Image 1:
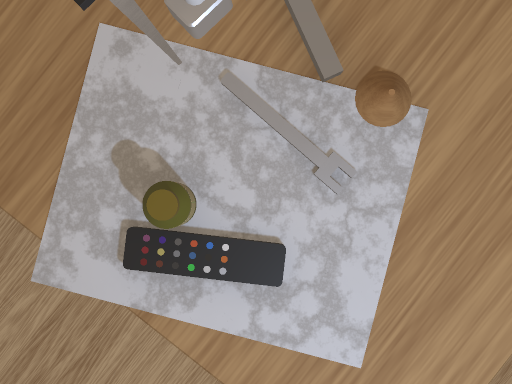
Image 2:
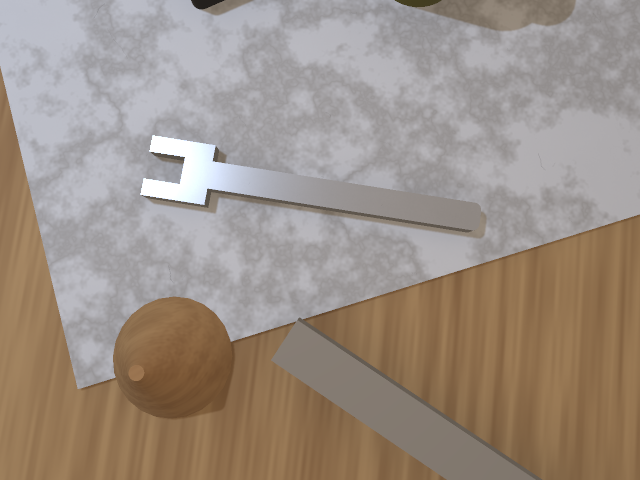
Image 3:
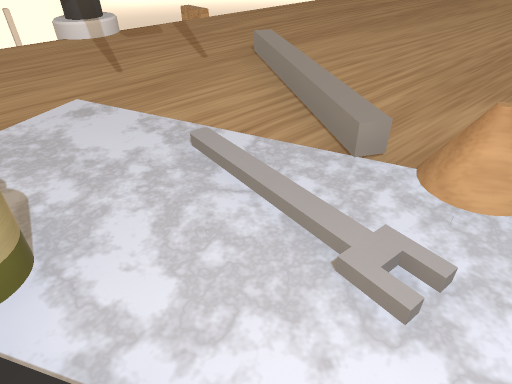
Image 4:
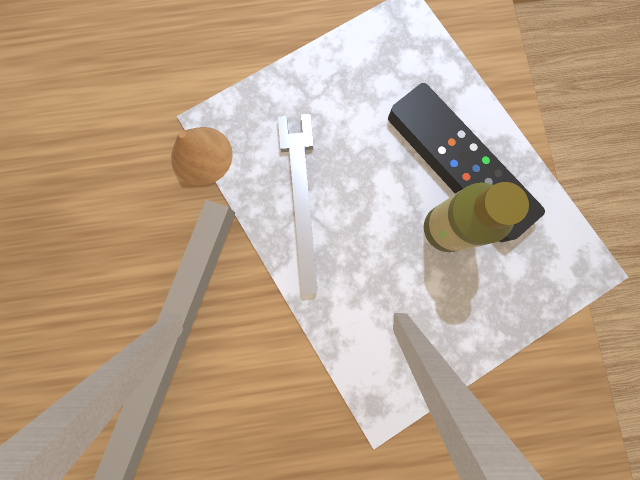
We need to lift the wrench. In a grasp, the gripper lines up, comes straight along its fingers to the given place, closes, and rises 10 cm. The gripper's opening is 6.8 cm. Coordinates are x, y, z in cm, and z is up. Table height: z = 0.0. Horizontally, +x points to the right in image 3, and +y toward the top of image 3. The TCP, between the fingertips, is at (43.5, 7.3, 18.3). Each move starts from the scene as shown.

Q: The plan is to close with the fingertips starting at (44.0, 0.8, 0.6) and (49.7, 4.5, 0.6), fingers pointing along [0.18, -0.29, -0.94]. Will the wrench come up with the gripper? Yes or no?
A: Yes

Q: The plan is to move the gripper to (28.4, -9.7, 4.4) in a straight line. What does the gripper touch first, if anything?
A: The bottle
